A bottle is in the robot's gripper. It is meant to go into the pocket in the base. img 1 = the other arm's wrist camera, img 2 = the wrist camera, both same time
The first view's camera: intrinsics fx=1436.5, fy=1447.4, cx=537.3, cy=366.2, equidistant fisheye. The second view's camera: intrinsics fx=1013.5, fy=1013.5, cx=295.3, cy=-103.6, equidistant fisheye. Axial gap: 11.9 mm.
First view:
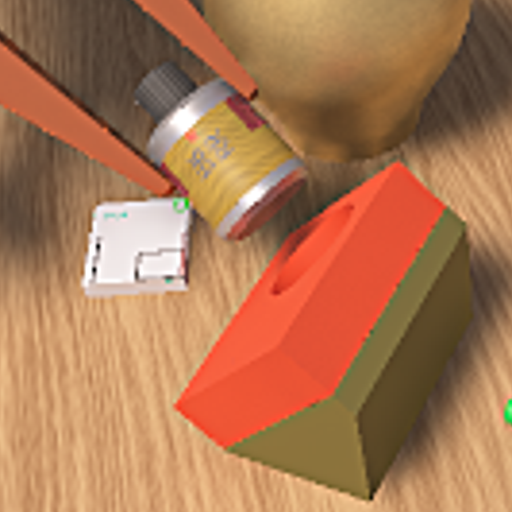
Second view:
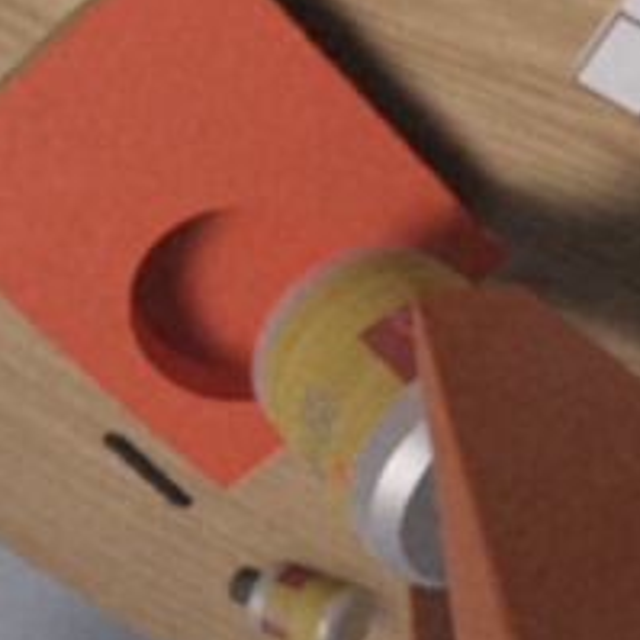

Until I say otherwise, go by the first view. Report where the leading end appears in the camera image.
(271, 209)
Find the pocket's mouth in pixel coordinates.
(311, 249)
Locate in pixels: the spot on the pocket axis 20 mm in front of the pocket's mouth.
(251, 194)
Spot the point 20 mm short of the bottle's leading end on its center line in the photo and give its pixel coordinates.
(218, 150)
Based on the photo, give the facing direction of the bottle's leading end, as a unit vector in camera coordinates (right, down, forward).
[0.67, 0.74, 0.07]
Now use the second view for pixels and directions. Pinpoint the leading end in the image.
(354, 339)
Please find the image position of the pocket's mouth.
(240, 308)
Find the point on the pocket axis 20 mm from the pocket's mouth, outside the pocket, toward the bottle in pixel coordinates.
(251, 382)
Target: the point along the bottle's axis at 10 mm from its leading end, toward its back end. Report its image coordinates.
(394, 379)
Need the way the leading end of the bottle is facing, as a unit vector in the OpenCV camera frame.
[-0.40, -0.10, 0.91]
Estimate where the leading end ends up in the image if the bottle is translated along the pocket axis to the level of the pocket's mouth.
(339, 299)
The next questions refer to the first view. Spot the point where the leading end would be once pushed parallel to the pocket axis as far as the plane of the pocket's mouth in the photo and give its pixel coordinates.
(305, 241)
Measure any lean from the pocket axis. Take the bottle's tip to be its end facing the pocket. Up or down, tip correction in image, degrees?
Up 5.5°
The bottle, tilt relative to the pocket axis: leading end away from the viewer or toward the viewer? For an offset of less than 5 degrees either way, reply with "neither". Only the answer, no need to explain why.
toward
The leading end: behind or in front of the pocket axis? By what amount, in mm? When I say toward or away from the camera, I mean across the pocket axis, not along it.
12.9 mm behind
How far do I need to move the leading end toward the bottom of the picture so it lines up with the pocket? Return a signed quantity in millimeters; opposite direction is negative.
0.5
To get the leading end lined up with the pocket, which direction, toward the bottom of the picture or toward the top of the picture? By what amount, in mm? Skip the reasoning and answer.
0.5 mm down
